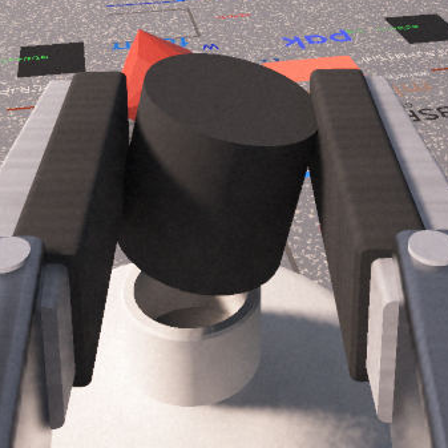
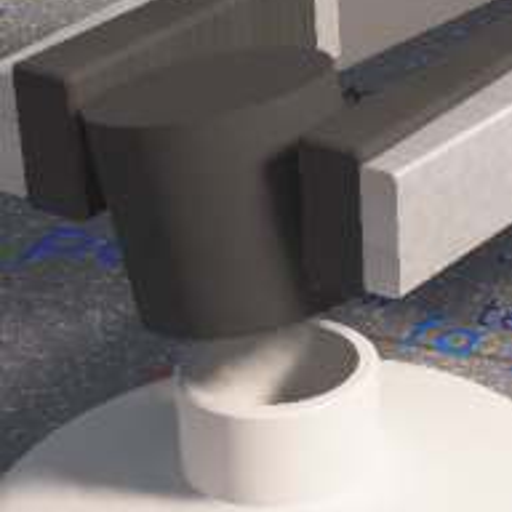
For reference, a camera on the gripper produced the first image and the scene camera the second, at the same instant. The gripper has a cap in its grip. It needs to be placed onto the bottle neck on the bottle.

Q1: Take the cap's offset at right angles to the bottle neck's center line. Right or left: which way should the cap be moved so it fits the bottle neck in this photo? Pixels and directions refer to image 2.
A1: right

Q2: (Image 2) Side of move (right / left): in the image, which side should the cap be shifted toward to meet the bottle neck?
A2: Right

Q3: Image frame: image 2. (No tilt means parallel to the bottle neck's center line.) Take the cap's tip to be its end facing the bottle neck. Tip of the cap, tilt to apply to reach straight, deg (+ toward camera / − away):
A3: -9°

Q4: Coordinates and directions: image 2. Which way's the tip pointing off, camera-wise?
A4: Toward the camera.

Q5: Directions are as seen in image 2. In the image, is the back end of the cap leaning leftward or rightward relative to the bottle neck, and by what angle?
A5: Leftward, 10°

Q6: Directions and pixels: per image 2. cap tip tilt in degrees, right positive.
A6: 10

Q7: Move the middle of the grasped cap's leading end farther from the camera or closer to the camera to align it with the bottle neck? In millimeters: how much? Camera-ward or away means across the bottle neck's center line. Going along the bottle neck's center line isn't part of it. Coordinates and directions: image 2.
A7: closer, 1 mm
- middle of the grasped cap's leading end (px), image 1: (198, 235)
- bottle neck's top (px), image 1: (191, 286)
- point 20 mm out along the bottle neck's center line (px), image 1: (188, 164)
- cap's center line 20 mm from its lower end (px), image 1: (229, 112)
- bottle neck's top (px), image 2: (277, 362)
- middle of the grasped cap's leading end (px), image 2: (262, 290)
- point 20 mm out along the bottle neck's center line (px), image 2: (266, 192)
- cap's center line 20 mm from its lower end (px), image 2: (215, 108)
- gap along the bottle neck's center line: 8 mm
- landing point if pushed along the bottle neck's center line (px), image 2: (267, 360)
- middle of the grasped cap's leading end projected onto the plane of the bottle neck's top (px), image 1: (199, 285)

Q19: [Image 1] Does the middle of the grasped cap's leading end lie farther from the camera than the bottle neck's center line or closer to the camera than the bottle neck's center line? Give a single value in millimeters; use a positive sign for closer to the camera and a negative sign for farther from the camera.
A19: 0
